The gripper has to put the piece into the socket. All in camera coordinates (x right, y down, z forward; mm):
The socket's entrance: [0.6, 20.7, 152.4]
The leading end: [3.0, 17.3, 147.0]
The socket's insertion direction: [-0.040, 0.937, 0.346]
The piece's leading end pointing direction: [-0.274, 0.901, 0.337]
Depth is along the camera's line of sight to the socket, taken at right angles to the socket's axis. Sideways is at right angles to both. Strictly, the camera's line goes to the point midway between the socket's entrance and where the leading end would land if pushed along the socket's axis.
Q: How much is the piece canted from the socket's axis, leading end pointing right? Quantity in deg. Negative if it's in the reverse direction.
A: -14
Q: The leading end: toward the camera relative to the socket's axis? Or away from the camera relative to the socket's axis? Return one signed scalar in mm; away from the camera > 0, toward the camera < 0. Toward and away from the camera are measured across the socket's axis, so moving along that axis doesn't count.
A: -3.8
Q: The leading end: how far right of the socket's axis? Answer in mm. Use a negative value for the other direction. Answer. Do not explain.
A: 2.3
